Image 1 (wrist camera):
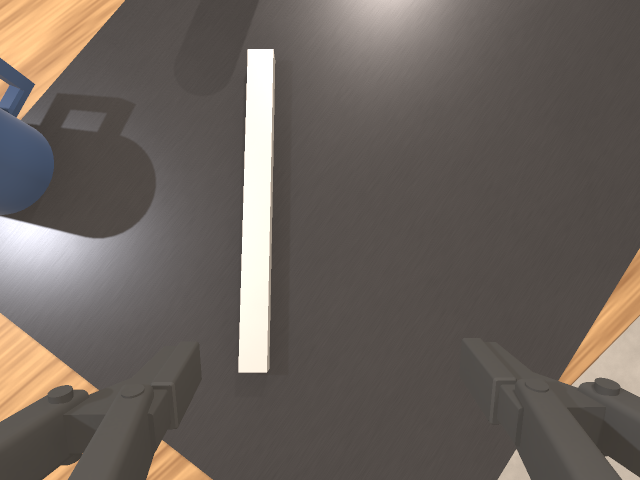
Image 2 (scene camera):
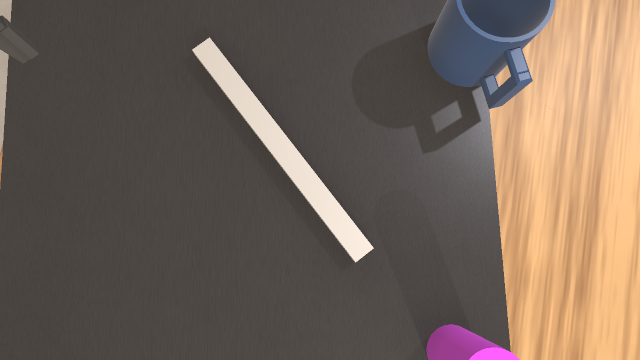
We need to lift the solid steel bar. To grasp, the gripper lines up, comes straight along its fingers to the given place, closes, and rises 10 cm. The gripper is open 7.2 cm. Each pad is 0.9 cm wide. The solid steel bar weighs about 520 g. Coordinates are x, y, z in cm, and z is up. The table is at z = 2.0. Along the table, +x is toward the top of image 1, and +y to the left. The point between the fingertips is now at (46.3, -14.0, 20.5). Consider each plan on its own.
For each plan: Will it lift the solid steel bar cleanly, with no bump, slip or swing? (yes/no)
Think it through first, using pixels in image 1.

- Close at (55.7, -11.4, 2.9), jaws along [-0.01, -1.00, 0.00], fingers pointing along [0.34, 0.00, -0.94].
Open fingertips: (236, 189) and (334, 190)
Their height above the table: 0.9 cm
Way in: clear.
The fingers overlap it by 0.7 cm from their tips.
Width at the pads: 2.0 cm
Once gripped, the pads press on it about 5° from head-on.
Weight: about 520 g
Center of mass: (258, 204)
The pads can hold that.
Answer: yes

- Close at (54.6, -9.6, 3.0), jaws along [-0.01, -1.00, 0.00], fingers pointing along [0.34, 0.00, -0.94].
Open fingertips: (212, 204) and (311, 205)
Their height above the table: 1.0 cm
Way in: clear.
The fingers overlap it by 0.7 cm from their tips.
Width at the pads: 1.8 cm
Once gripped, the pads press on it head-on.
Weight: about 520 g
Center of mass: (258, 204)
The pads can hold that.
Answer: yes

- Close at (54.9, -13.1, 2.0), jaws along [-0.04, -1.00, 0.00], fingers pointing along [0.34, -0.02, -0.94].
Open fingertips: (261, 200) and (357, 205)
Their height above the table: 0.0 cm
Way in: a finger hits the solid steel bar at (251, 211).
Answer: no

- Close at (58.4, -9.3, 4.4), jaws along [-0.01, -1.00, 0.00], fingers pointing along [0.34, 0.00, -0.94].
Open fingertips: (204, 146) and (306, 147)
Their height above the table: 2.4 cm
Way in: clear.
Between the pads: nothing. They close 0.8 cm short of it.
Answer: no

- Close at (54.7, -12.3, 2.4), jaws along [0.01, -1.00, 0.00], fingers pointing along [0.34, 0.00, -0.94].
Open fingertips: (250, 205) and (347, 204)
Their height above the table: 0.4 cm
Way in: a finger hits the solid steel bar at (243, 215).
Answer: no

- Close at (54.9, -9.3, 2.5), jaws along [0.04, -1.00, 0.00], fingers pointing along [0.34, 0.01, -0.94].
Open fingertips: (209, 203) and (306, 200)
Their height above the table: 0.5 cm
Way in: clear.
The fingers overlap it by 1.2 cm from their tips.
Width at the pads: 1.9 cm
Once gripped, the pads press on it head-on.
Weight: about 520 g
Center of mass: (258, 204)
The pads can hold that.
Answer: yes

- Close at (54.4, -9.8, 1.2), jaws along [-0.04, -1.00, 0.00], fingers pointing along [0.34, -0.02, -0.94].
Open fingertips: (220, 209) and (313, 214)
Their height above the table: -0.8 cm
Way in: a finger hits the table at (210, 218).
Answer: no
